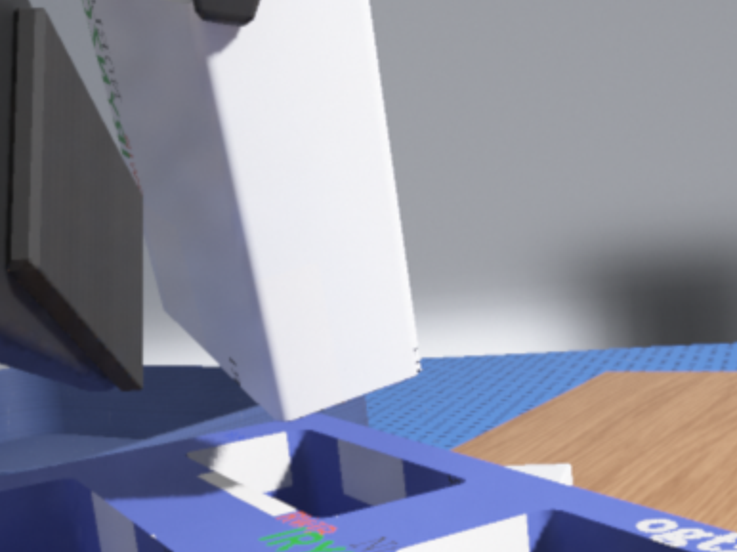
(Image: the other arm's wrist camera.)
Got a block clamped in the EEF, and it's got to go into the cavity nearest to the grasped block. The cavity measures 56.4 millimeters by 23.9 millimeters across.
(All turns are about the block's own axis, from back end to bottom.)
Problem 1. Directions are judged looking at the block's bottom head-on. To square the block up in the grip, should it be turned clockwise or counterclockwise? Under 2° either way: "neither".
Counterclockwise
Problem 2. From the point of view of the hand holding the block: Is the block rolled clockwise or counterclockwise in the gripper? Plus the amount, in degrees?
12° counterclockwise
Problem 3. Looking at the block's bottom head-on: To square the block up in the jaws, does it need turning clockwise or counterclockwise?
Counterclockwise
